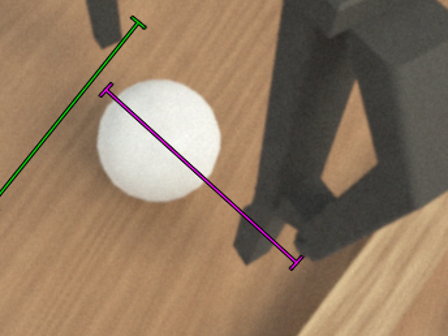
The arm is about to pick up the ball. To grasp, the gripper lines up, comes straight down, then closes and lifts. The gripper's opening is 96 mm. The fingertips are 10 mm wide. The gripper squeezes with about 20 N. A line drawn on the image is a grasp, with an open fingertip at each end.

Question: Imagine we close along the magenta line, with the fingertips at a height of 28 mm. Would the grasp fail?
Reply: No
